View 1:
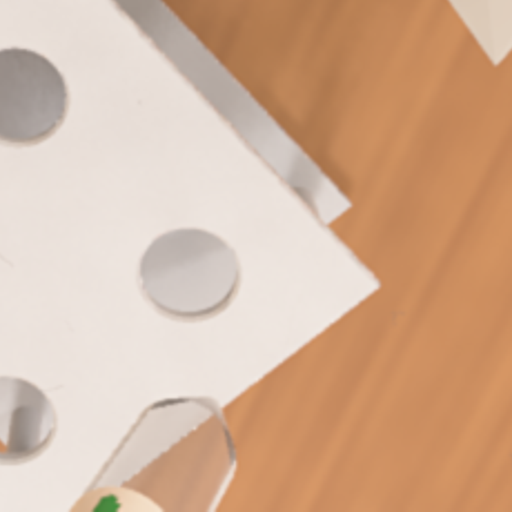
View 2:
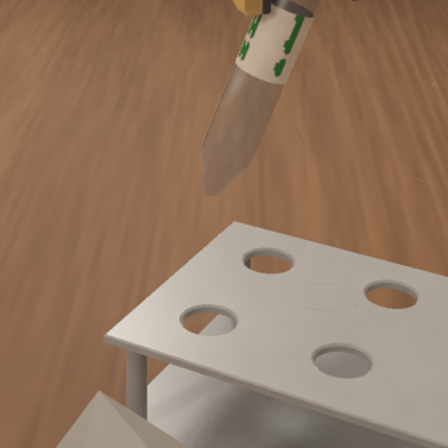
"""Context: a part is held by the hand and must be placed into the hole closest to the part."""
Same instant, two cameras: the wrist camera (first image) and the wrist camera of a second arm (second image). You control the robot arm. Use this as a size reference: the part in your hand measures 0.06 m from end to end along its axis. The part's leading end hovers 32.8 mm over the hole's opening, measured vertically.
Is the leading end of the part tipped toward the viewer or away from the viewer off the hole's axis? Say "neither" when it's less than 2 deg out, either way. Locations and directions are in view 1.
Away
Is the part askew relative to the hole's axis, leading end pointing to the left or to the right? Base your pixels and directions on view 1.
Right
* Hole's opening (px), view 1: [188, 274]
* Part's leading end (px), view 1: [209, 408]
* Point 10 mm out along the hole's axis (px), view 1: [191, 310]
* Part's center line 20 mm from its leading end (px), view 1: [154, 495]
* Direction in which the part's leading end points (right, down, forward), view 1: [0.39, -0.15, 0.91]
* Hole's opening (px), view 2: [209, 319]
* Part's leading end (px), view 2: [210, 193]
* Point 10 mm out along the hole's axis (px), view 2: [210, 282]
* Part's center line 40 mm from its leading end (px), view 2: [280, 24]
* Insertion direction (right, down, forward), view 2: [-0.04, 0.88, 0.47]
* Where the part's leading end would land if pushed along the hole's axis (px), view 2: [205, 320]
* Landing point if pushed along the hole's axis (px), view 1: [196, 274]
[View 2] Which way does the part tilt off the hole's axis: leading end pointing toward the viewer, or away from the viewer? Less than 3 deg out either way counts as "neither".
neither
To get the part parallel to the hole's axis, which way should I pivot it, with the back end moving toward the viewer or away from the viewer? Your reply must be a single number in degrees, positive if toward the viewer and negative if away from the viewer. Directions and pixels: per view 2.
2
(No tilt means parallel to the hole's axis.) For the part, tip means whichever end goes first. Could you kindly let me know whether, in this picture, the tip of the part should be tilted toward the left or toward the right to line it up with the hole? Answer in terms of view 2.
The tip should be tilted toward the right.
